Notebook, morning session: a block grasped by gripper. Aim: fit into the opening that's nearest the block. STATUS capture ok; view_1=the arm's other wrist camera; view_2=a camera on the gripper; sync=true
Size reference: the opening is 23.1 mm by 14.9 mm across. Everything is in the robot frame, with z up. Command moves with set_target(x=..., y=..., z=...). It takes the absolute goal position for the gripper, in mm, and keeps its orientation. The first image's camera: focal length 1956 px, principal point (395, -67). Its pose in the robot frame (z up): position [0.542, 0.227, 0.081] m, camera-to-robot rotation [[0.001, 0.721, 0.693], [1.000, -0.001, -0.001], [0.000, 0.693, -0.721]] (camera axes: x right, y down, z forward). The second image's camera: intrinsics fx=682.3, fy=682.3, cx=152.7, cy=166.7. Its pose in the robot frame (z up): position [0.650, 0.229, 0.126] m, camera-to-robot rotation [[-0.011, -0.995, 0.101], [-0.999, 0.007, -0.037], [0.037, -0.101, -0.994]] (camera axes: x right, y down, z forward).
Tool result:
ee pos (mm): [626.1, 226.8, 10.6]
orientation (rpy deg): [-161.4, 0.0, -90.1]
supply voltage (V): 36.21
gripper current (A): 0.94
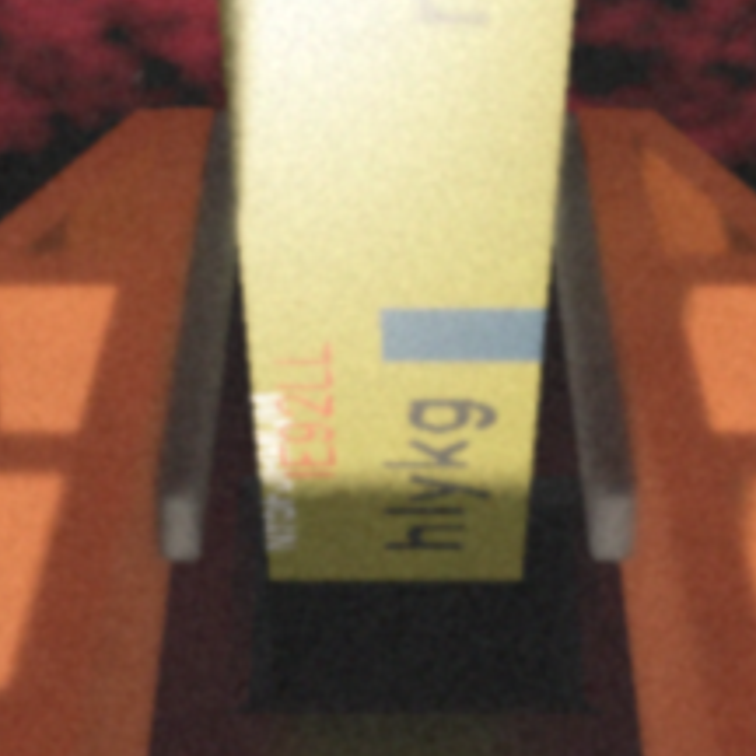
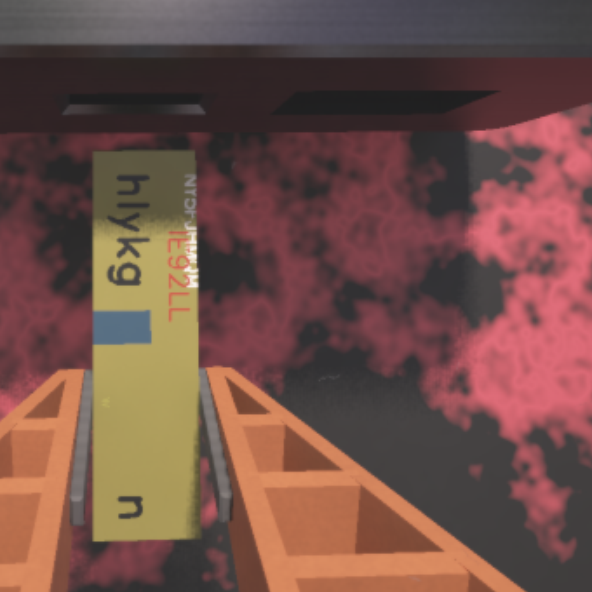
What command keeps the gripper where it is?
set_target(x=626.1, y=226.8, z=10.6)
